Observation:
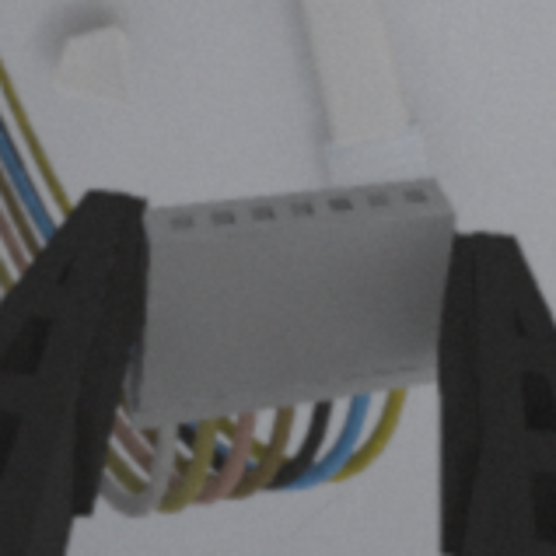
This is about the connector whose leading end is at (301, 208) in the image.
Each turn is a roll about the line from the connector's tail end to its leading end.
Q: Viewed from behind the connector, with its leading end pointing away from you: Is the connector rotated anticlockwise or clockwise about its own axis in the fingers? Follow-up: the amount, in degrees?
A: 18° clockwise

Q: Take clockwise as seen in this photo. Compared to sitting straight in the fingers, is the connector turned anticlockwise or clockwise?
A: Anticlockwise

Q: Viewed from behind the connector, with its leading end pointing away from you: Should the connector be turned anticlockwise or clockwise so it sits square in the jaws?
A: Anticlockwise
